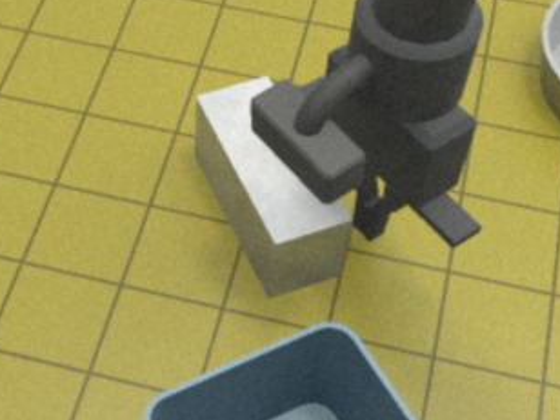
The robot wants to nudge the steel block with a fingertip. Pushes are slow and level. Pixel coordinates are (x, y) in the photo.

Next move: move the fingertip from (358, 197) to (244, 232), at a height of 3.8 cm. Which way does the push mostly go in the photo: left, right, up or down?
left

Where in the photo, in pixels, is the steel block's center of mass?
(267, 185)

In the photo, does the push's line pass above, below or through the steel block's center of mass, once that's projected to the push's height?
Below it

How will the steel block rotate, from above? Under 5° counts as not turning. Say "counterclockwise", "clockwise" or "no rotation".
clockwise
